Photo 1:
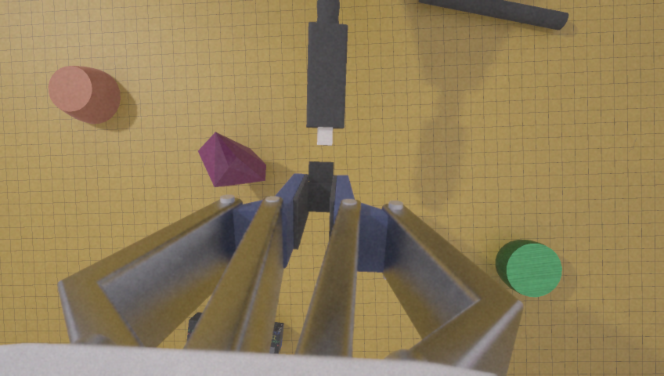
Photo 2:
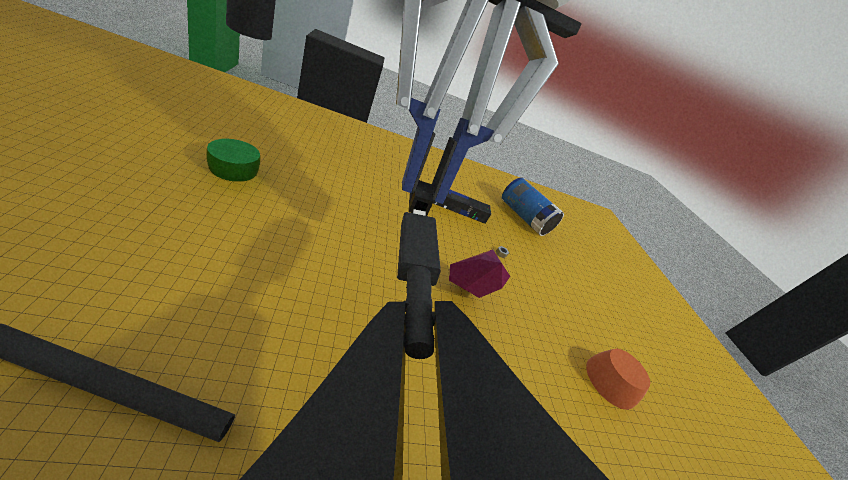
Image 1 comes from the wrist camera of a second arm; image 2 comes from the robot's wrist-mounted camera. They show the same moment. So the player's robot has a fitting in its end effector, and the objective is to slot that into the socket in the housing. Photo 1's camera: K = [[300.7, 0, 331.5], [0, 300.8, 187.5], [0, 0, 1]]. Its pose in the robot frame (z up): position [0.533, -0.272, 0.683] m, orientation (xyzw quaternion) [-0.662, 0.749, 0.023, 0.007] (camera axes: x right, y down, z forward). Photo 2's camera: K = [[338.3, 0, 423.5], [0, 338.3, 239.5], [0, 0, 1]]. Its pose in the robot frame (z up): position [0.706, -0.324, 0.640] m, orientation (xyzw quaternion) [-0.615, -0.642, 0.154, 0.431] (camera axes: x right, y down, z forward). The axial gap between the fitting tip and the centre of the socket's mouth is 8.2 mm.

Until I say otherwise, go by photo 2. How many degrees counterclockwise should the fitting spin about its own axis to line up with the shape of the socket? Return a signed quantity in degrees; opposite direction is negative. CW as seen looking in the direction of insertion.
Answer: -7
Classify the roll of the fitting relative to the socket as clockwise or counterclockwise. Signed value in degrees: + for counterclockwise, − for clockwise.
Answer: 7
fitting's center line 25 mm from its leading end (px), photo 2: (418, 238)
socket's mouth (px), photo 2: (420, 206)
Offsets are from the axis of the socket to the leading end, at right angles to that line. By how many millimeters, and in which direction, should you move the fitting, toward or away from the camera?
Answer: 1.1 mm toward the camera
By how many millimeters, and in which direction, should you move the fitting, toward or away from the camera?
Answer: 1.1 mm toward the camera
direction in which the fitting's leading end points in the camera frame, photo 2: [-0.02, -0.54, 0.84]
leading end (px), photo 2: (418, 215)
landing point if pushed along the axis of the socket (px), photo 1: (324, 161)
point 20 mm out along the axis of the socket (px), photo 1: (323, 120)
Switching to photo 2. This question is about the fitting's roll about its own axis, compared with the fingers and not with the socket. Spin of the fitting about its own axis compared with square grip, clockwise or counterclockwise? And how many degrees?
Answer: 14° clockwise
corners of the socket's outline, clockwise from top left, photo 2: (417, 200), (428, 203), (424, 213), (413, 209)
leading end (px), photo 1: (324, 145)
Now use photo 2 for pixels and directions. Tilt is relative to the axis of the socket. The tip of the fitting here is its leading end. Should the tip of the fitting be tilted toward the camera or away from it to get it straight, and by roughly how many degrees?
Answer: Toward the camera, 2°
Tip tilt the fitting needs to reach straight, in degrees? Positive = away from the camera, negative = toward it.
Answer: -2°
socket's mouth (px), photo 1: (321, 161)
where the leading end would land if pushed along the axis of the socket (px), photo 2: (418, 208)
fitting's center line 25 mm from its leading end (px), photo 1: (325, 92)
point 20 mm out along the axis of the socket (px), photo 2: (420, 224)
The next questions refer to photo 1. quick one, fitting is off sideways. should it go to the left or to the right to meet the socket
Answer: to the left
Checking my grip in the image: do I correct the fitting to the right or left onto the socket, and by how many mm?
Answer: Left, 1.1 mm
